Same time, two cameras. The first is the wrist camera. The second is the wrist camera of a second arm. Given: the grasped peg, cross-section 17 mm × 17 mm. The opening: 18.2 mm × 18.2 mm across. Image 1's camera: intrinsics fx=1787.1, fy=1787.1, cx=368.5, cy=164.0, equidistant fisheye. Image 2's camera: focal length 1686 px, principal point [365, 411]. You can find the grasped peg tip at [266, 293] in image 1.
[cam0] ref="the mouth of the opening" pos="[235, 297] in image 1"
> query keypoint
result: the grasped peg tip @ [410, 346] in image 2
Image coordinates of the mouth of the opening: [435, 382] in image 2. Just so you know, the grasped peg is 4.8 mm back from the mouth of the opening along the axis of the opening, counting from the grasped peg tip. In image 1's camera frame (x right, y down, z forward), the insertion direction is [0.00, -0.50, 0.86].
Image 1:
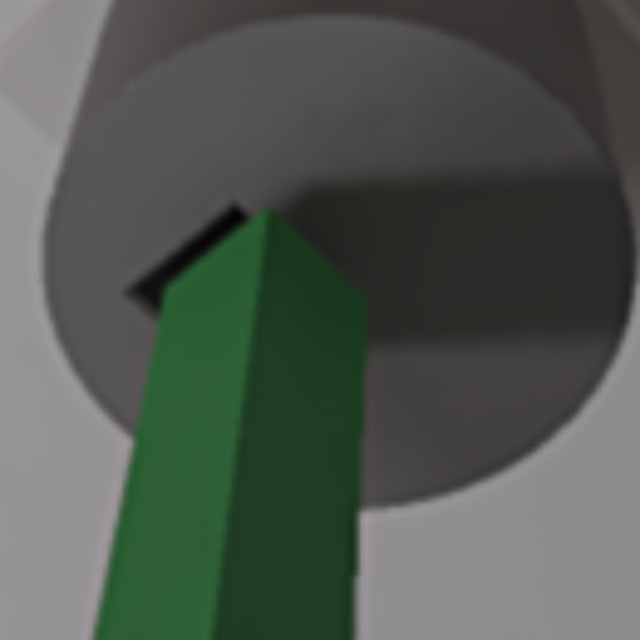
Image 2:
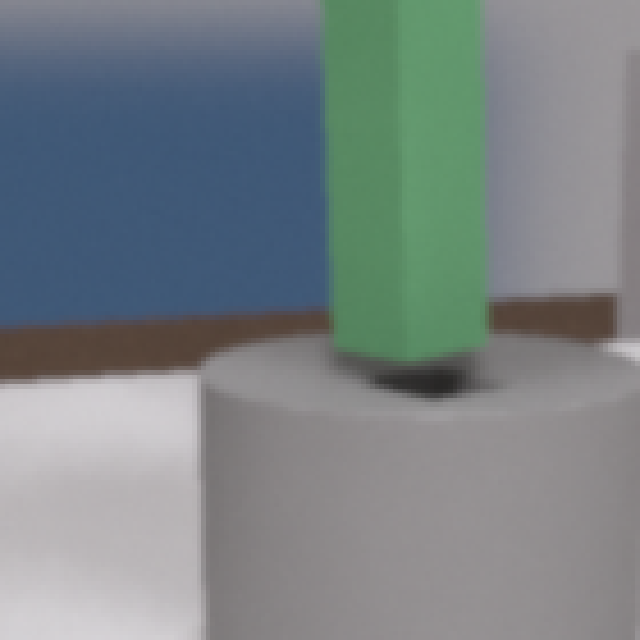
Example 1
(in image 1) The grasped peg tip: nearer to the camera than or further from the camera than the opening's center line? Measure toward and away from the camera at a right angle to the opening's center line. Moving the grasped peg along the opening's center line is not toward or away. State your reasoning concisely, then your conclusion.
Image 1: tip at [266, 293], opening at [235, 297]
Image 2: tip at [410, 346], opening at [435, 382]
Let g be the gap along the axis, d the offset away from image 1's camera, and s the offset to the right in image 1
s ≈ 3.7 mm
In image 1 it looks -0.9 mm out along the axis: 0.57 g + 0.82 d - 0.01 s = -0.9
In image 2 it looks 5.5 mm out along the axis: 0.98 g - 0.02 d + 0.19 s = 5.5
Solving: g = 4.8 mm, d = -4.4 mm
=> Nearer

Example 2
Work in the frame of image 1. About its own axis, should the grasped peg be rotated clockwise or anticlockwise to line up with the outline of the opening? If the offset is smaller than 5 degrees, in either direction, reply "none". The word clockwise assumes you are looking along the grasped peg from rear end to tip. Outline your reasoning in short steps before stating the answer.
Across its tip, its midline runs from [216, 246] to [315, 337]
Matched to the opening, that would run from [216, 247] to [315, 337]
So it's rolled about 0°
=> none

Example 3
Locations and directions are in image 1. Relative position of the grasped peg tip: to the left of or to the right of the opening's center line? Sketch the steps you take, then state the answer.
Tip at [266, 293], opening at [235, 297]
Gap along the axis ≈ 4.8 mm
Pushed straight in, it lands at [268, 270]
Its miss has a component of 30.3 px to the right
Scale that way ≈ 8.21 px/mm
Offset = 30.3 / 8.21 = 3.7 mm
=> Right

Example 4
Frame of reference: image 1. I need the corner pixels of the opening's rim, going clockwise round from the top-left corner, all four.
[131, 292], [236, 207], [340, 301], [235, 381]

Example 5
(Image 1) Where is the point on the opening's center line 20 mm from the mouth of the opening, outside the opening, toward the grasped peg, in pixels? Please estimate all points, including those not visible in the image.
[224, 397]

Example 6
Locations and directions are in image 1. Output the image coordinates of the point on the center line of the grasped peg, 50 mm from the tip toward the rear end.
[232, 572]

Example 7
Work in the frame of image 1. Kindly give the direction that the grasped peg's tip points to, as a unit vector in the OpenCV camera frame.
[0.02, -0.47, 0.88]

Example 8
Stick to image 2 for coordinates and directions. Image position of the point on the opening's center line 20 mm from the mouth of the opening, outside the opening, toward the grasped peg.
[436, 253]

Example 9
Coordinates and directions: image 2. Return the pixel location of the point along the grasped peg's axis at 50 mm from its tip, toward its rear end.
[401, 19]

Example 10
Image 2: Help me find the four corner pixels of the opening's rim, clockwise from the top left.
[352, 381], [437, 366], [519, 383], [433, 399]

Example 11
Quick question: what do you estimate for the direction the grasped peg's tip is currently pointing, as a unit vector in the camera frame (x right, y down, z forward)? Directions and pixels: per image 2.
[0.03, 0.97, 0.23]

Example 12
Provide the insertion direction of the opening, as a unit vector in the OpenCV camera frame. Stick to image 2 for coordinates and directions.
[0.00, 0.98, 0.21]

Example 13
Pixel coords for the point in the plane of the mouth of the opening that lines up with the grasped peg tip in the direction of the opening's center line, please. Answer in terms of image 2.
[410, 376]
